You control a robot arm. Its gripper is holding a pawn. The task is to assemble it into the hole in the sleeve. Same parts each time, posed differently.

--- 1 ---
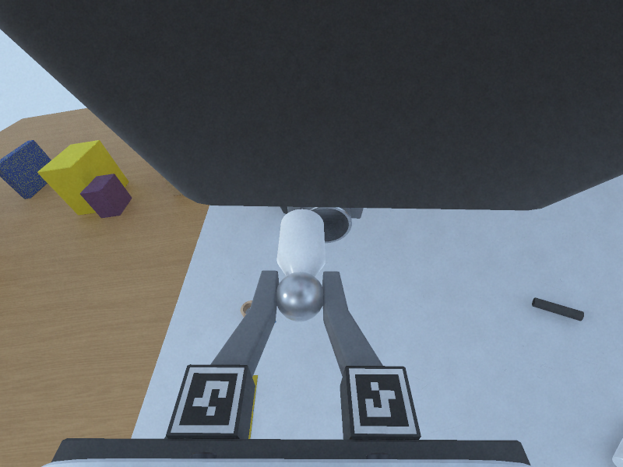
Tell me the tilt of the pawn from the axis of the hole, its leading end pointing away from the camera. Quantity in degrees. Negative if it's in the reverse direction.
0
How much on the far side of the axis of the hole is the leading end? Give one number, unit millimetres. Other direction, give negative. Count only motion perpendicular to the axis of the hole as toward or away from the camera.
-1.9
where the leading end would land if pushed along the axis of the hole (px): [302, 223]
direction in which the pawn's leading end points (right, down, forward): [0.00, -0.70, 0.71]

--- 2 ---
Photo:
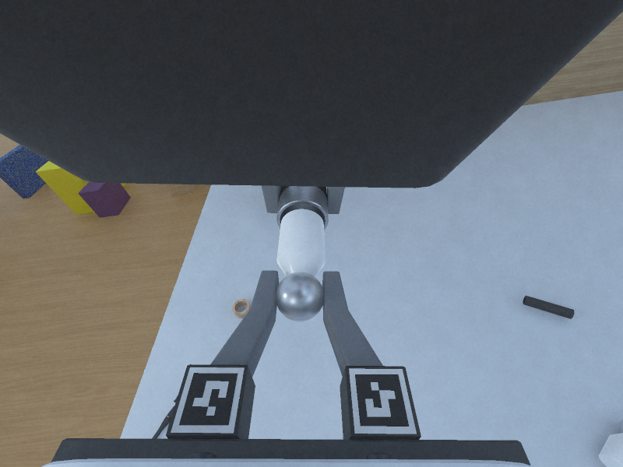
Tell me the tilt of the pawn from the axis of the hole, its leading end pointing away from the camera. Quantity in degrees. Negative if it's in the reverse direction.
0
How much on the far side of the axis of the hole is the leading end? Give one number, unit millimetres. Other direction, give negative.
-0.2
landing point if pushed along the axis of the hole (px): [302, 220]
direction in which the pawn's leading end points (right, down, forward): [0.00, -0.70, 0.71]

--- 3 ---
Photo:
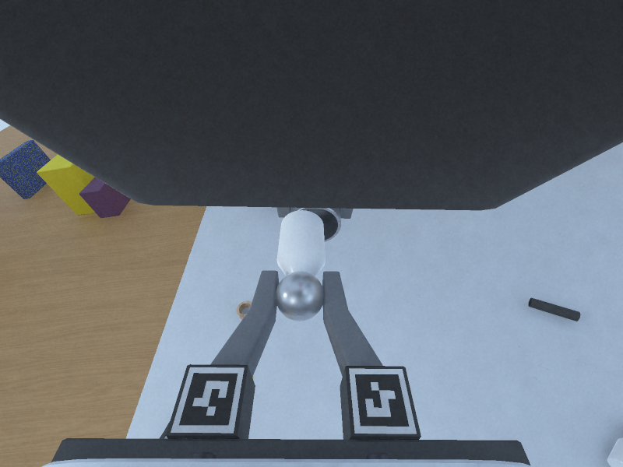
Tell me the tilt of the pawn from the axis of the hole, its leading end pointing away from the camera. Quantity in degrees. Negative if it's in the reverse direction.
2
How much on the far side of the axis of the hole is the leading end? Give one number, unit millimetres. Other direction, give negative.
-0.1
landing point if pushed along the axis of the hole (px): [302, 225]
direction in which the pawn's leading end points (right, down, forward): [0.00, -0.68, 0.73]

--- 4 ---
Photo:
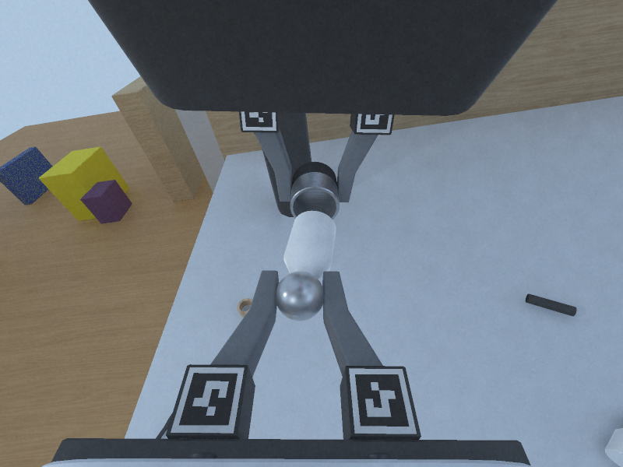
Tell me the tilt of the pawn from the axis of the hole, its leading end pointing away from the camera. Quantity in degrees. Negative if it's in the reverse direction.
0
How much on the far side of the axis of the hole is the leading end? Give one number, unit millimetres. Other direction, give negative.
2.1
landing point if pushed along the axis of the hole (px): [314, 211]
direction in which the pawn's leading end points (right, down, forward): [0.15, -0.67, 0.73]

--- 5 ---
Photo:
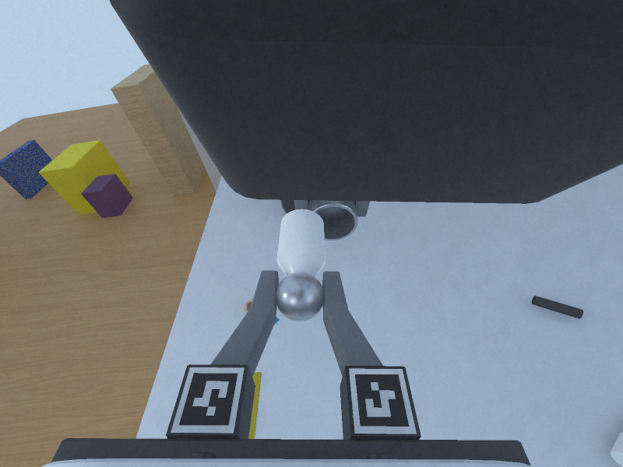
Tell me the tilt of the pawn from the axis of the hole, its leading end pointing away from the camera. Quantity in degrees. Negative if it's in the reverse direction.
0
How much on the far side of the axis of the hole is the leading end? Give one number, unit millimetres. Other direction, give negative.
-4.8
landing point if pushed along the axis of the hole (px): [302, 217]
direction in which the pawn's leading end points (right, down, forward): [0.00, -0.70, 0.71]

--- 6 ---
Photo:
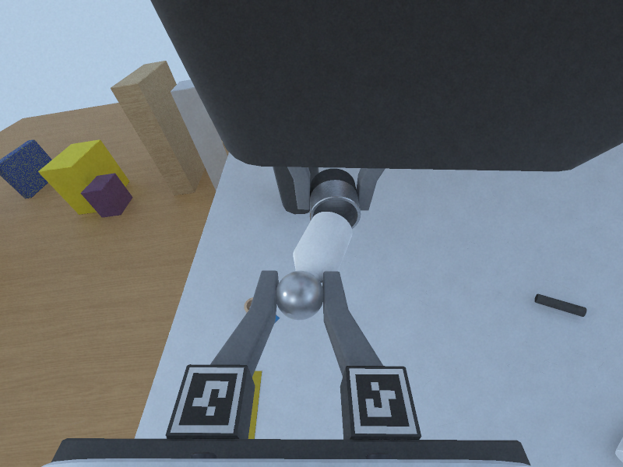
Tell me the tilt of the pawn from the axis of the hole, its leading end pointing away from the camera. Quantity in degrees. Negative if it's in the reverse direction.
3
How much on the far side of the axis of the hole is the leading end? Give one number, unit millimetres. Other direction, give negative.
0.1
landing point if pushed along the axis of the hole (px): [330, 217]
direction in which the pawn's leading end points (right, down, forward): [0.35, -0.65, 0.67]

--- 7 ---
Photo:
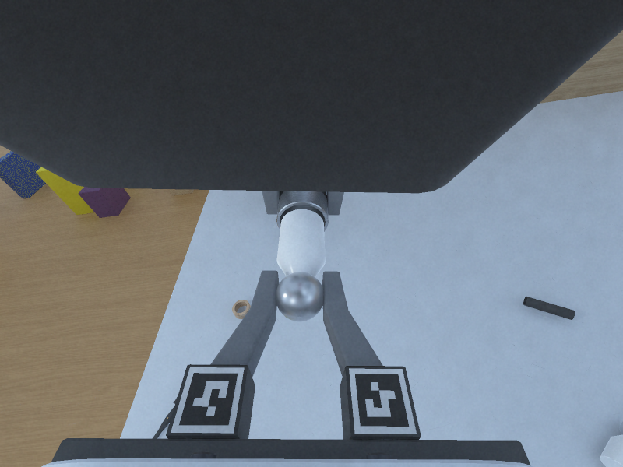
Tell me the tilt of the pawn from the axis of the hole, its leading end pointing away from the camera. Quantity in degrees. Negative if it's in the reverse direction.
0
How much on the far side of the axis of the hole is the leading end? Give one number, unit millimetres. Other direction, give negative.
0.0
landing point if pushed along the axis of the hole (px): [302, 222]
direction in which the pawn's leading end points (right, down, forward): [0.00, -0.70, 0.71]

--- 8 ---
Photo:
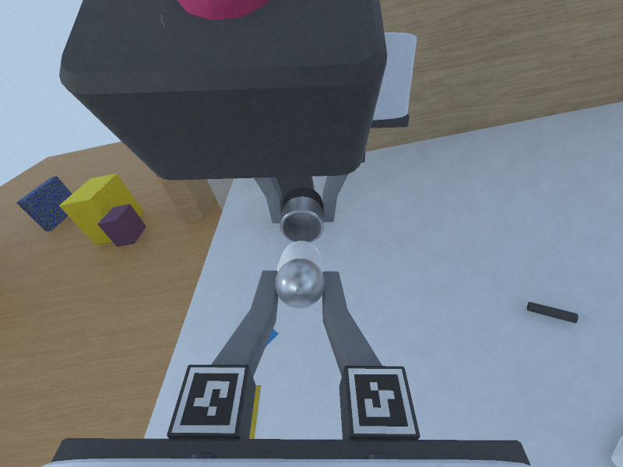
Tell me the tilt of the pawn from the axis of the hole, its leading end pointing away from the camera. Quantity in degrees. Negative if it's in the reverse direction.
33
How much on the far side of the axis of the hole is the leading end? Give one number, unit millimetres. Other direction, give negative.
1.8
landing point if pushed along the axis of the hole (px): [302, 230]
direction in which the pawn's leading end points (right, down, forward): [-0.03, -0.12, 0.99]
